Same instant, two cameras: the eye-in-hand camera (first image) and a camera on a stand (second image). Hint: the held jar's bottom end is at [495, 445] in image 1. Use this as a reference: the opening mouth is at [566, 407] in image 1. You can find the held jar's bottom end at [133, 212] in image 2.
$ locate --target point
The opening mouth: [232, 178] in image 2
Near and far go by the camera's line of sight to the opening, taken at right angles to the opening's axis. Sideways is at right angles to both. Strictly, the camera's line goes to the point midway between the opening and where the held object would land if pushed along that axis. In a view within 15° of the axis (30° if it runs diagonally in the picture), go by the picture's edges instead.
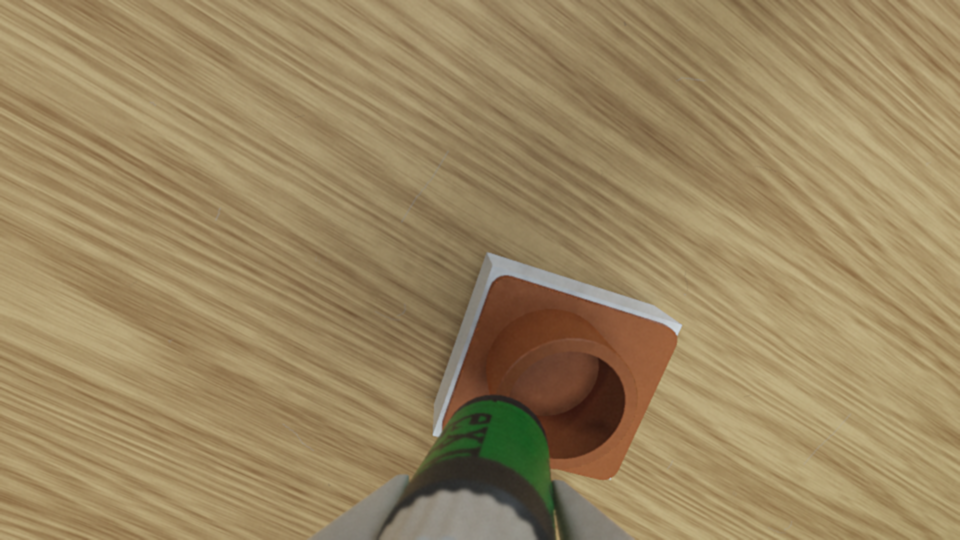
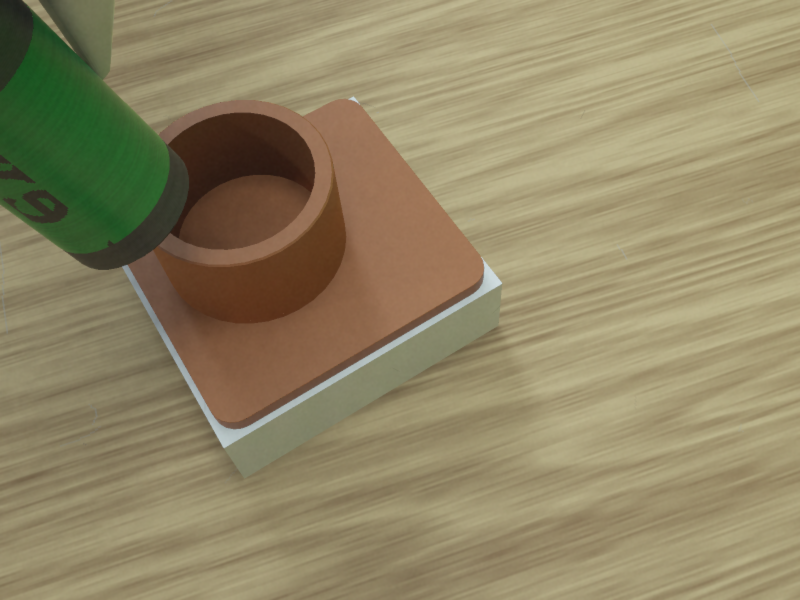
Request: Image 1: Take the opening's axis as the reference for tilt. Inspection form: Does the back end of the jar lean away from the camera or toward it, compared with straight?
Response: The back end leans 19° toward the camera.
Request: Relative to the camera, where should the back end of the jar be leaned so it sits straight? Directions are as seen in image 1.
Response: Away from the camera
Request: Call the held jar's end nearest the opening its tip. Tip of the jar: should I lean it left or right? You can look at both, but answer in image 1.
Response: Left.
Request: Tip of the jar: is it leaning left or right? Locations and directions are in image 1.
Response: Right.
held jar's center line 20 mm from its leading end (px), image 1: [487, 476]
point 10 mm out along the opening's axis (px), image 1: [575, 425]
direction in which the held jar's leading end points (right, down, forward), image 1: [0.12, 0.04, 0.99]
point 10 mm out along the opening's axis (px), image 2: [222, 151]
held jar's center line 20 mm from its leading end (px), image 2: [67, 155]
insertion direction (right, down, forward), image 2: [0.05, 0.47, 0.88]
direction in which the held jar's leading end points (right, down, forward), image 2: [0.39, 0.45, 0.80]
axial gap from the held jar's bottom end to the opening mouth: 16 mm
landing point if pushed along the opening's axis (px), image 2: [156, 253]
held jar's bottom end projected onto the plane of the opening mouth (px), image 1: [489, 412]
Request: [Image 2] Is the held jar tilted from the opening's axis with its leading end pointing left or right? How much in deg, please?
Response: 17 deg right
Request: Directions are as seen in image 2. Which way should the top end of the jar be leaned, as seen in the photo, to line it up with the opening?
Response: Right
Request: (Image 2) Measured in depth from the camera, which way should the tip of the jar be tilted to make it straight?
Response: Away from the camera
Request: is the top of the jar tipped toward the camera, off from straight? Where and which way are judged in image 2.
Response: no
